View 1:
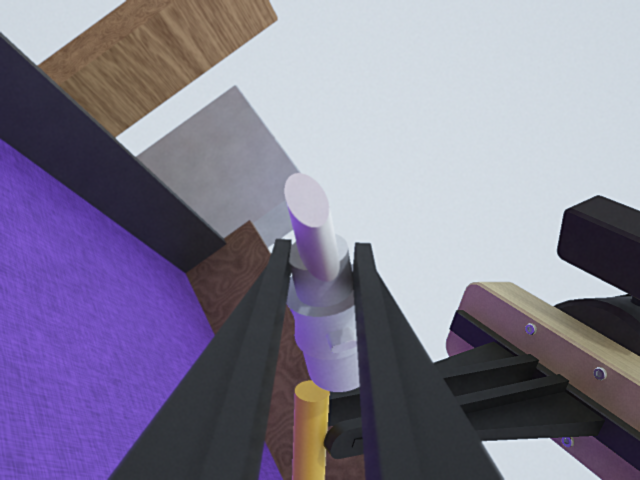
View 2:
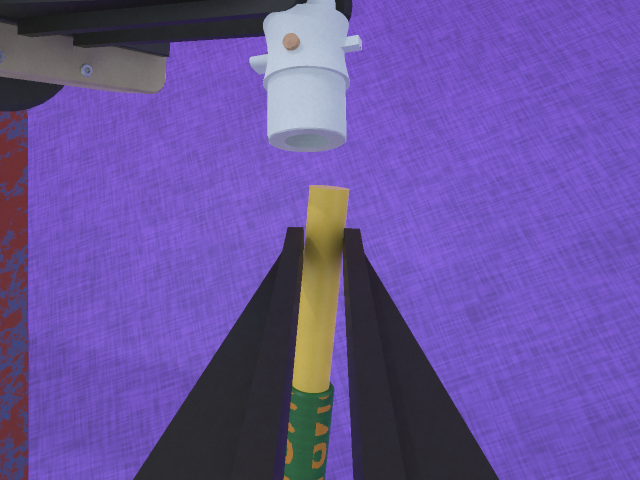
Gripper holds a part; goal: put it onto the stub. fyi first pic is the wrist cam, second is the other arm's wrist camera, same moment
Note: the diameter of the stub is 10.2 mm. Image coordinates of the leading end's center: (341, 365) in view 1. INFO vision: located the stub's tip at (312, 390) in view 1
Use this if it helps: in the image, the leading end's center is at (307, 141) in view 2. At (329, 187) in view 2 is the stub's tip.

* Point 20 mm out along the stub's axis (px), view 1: (314, 331)
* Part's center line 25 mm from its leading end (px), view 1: (327, 299)
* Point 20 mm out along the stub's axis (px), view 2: (337, 107)
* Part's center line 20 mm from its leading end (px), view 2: (306, 63)
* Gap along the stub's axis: 1.11 cm
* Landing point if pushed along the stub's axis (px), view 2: (303, 186)
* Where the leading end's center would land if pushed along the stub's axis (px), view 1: (339, 397)
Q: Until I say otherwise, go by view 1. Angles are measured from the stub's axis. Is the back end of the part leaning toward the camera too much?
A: Yes
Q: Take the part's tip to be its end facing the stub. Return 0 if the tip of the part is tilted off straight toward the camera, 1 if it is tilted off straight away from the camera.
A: 1
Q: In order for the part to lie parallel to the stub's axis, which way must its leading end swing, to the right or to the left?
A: Left
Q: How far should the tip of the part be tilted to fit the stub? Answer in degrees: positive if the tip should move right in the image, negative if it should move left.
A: -11°
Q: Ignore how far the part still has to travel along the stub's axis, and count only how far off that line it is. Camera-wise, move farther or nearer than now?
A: Farther
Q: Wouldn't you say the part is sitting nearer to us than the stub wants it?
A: Yes
